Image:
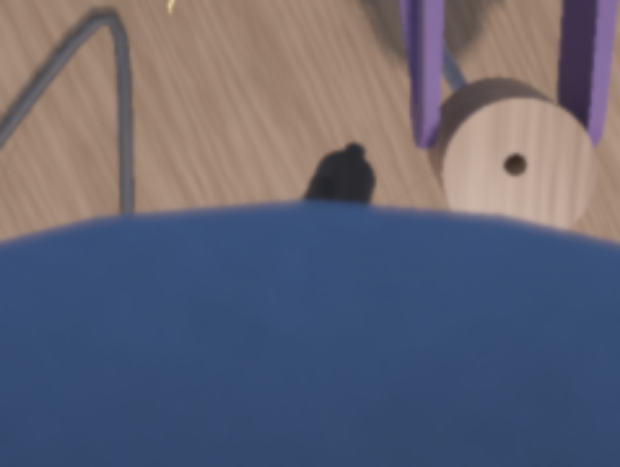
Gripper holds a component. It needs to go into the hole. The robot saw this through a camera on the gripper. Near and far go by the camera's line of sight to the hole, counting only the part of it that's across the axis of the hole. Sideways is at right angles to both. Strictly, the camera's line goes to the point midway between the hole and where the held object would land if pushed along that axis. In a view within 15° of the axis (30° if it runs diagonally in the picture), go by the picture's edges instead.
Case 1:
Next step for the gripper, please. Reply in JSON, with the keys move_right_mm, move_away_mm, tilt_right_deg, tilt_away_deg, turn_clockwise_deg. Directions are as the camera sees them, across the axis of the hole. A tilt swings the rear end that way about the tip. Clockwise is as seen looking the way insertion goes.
{"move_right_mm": 22.8, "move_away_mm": 15.2, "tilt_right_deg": 9, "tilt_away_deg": 5, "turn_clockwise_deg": 0}

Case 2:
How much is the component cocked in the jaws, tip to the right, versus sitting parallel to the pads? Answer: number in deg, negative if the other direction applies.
9.7

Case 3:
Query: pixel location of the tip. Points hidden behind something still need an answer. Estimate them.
(354, 152)

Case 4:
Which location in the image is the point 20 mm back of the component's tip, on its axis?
(340, 191)

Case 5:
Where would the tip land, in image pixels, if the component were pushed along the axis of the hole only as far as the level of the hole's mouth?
(354, 151)
